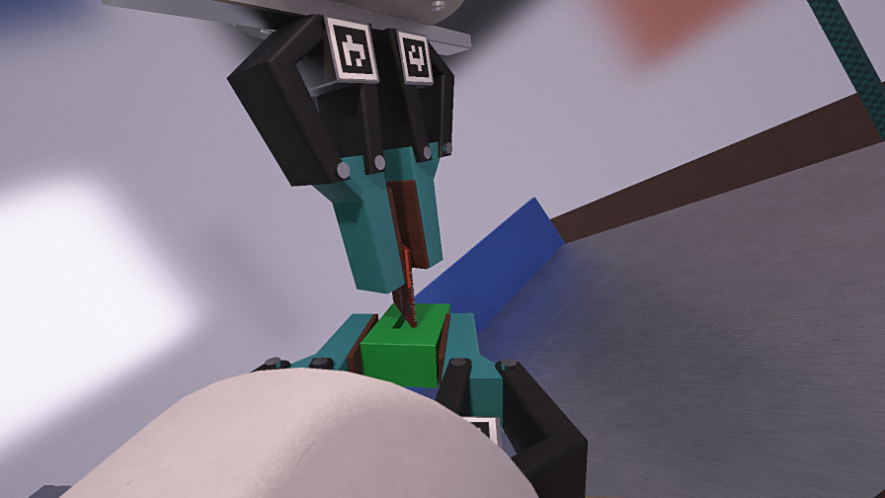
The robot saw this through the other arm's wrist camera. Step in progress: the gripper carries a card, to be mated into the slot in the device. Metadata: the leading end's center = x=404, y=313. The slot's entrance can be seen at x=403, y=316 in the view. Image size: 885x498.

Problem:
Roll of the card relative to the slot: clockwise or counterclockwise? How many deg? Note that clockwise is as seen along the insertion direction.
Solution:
32.0° counterclockwise
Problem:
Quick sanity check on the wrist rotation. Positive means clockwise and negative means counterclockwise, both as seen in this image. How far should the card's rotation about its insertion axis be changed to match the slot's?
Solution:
32.0°
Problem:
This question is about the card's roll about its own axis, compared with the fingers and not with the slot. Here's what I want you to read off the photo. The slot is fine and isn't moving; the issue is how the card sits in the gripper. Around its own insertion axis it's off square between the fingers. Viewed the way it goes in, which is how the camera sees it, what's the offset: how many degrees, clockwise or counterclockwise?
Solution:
31.7 degrees clockwise
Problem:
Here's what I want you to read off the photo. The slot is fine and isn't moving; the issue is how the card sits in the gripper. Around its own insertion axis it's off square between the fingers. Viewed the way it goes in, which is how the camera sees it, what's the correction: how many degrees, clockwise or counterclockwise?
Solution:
31.7 degrees counterclockwise
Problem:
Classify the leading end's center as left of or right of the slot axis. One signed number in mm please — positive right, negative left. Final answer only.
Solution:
0
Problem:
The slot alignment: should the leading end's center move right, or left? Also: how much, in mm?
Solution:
0 mm
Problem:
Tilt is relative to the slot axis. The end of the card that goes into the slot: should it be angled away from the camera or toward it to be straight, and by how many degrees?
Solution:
Toward the camera, 9.8°
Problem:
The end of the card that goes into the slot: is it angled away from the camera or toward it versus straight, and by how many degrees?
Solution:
Away from the camera, 9.8°
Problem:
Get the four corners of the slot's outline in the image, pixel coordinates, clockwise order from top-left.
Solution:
x=407, y=306, x=414, y=306, x=400, y=328, x=392, y=328
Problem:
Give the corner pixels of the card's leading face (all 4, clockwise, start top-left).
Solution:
x=393, y=302, x=397, y=300, x=417, y=327, x=412, y=328
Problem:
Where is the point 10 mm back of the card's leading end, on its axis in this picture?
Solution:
x=402, y=292
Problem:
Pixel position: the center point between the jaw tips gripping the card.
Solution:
x=402, y=273
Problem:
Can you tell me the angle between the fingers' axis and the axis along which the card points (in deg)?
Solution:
6.3
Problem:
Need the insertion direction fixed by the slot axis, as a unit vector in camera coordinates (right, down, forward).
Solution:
[0.03, 0.99, 0.17]
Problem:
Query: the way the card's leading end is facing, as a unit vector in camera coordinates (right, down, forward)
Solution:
[0.05, 0.94, 0.34]
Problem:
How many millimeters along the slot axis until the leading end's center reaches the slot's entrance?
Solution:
2 mm
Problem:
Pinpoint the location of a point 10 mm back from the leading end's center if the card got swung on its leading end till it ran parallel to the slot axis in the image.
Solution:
x=403, y=290
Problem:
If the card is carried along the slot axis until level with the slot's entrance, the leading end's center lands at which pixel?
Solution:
x=404, y=318
